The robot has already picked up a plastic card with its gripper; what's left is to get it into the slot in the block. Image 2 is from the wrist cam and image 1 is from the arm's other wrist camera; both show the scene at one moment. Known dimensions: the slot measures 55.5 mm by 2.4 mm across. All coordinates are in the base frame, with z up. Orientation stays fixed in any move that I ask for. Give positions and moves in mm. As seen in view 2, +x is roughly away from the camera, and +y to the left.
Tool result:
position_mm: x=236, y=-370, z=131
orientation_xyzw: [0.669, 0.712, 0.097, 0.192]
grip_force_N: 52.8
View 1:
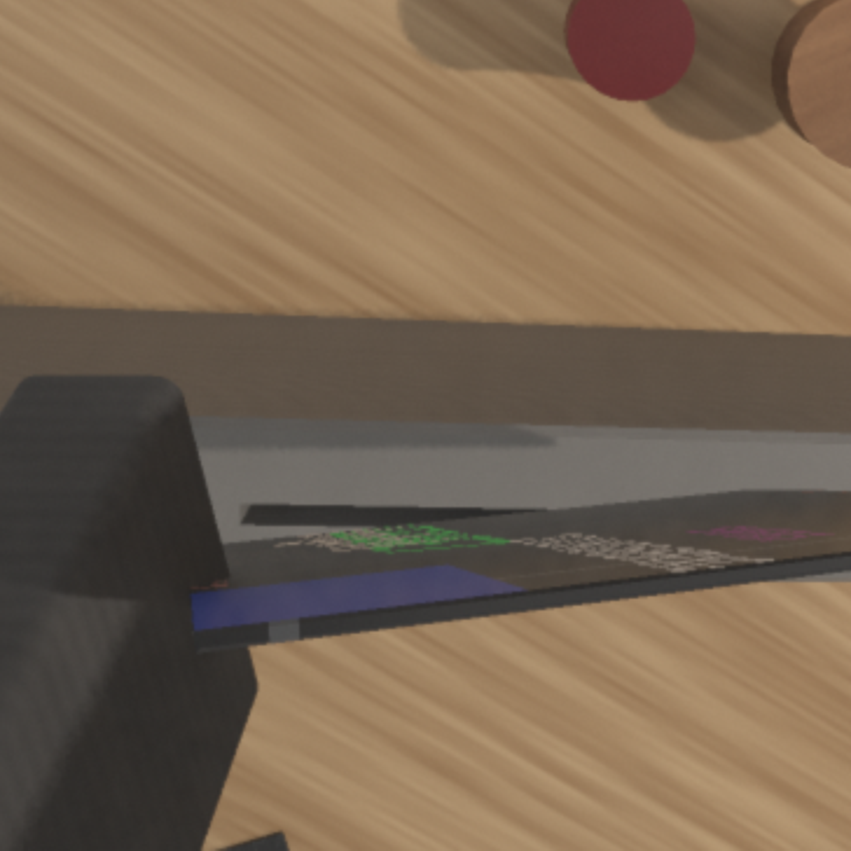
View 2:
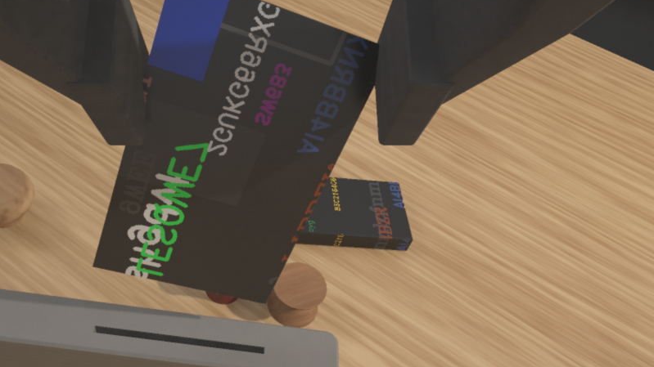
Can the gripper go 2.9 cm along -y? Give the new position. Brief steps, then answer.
Now at x=236, y=-370, z=131
Move by x=0, y=-29, z=0
x: 236 + 0 = 236
y: -370 - 29 = -399
z: 131 + 0 = 131
Final answer: x=236, y=-399, z=131

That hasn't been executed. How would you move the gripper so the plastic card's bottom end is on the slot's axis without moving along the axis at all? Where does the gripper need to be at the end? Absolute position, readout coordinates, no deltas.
x=229, y=-371, z=131
